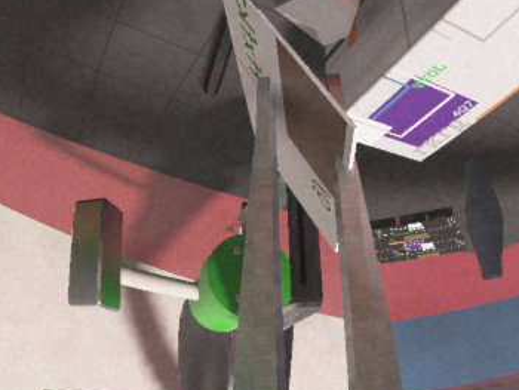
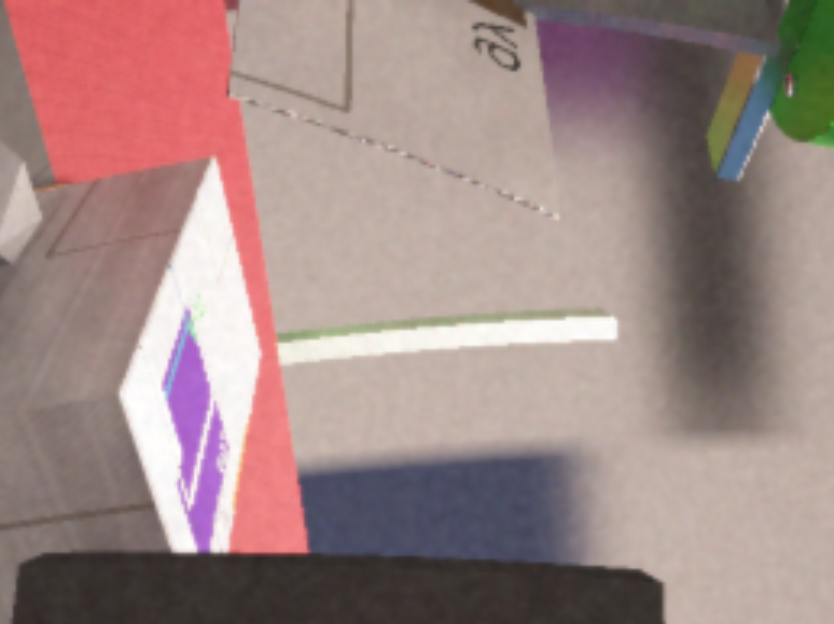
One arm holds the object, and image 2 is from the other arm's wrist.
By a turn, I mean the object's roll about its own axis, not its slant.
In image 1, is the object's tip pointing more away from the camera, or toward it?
Away
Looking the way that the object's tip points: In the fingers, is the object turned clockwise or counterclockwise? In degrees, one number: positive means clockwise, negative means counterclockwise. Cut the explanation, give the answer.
-30
